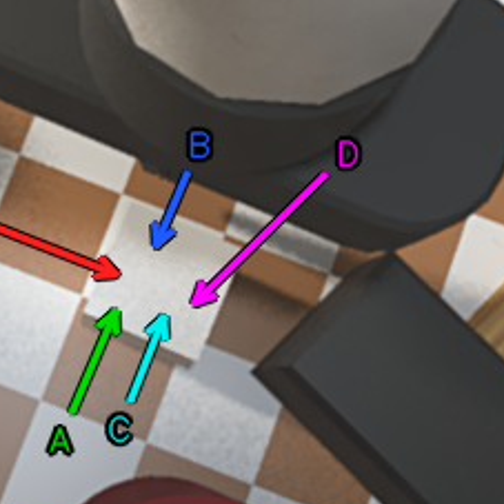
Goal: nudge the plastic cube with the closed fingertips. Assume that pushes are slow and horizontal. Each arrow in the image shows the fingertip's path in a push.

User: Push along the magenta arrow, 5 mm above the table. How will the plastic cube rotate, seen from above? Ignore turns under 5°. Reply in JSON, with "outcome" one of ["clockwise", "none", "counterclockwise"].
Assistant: {"outcome": "clockwise"}
